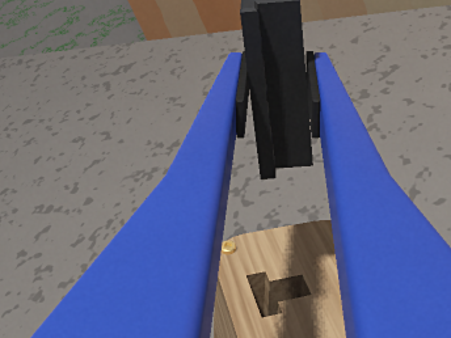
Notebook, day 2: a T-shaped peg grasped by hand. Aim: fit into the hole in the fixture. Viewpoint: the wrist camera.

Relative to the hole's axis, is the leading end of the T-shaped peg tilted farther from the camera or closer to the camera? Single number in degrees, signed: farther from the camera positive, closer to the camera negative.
+5

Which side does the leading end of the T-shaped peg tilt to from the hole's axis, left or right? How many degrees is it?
7° right

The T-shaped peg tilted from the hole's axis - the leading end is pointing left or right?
right

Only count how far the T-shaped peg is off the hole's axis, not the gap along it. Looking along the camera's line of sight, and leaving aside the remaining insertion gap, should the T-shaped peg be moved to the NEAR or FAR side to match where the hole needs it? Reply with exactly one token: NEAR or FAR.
NEAR

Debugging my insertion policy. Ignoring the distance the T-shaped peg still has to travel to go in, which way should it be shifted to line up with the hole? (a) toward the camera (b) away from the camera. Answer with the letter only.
a

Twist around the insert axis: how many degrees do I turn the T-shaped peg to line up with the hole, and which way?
18°, counterclockwise

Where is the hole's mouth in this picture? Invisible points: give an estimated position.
(280, 290)

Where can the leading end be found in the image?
(286, 162)

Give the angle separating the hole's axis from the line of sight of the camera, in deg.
46

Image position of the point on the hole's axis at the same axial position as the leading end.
(287, 173)

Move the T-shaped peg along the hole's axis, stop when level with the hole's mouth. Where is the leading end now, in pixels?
(280, 276)
